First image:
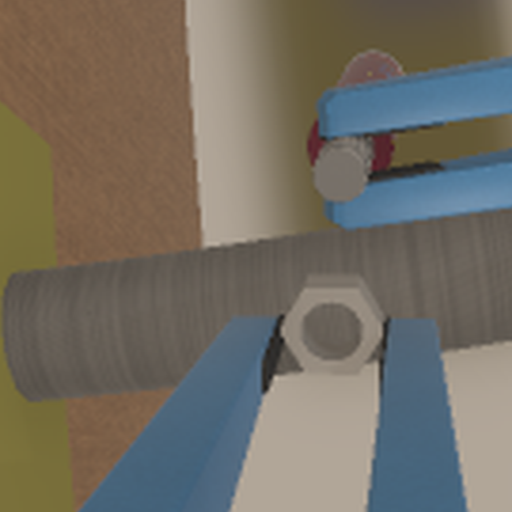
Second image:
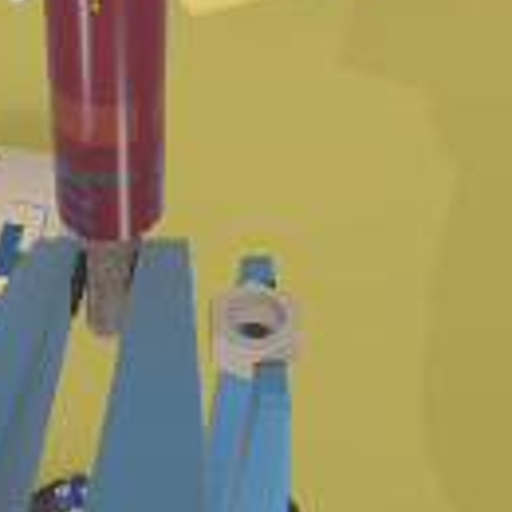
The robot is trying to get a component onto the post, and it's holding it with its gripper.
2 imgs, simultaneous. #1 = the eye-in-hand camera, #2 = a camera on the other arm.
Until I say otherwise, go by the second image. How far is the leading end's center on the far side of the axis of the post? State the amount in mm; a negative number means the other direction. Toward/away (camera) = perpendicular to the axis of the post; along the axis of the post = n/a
2.4
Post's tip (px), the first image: (339, 176)
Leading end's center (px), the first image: (334, 316)
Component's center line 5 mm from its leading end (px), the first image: (332, 327)
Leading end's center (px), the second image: (255, 315)
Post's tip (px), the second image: (113, 321)
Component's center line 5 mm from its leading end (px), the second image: (253, 337)
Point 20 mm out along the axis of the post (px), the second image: (116, 401)
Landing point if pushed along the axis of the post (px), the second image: (255, 314)
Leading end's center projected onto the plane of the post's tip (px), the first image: (334, 315)
